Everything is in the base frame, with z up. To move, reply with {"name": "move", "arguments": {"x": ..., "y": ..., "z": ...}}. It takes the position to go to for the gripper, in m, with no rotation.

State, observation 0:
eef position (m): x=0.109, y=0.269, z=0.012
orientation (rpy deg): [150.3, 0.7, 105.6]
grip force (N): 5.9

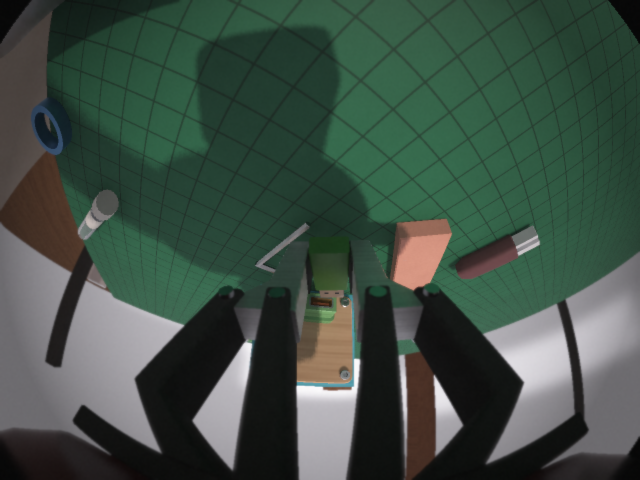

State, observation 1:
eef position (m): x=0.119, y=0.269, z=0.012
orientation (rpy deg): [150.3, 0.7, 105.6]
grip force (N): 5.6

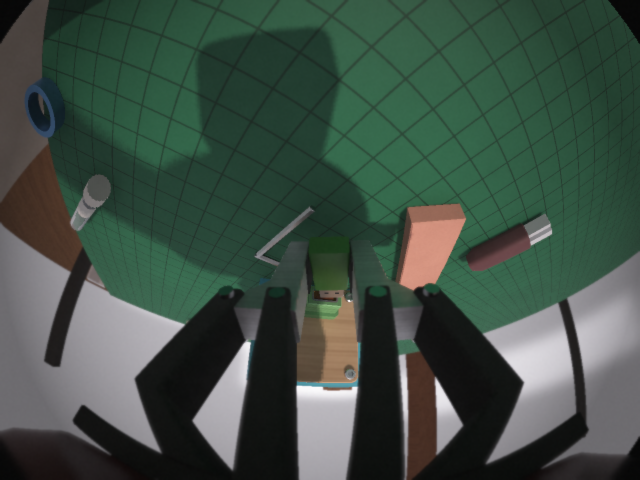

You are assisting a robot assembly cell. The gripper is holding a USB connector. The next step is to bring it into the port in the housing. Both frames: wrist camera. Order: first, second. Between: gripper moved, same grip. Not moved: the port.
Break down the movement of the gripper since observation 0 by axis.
x=0.010, y=0.000, z=0.000

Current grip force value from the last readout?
5.6 N
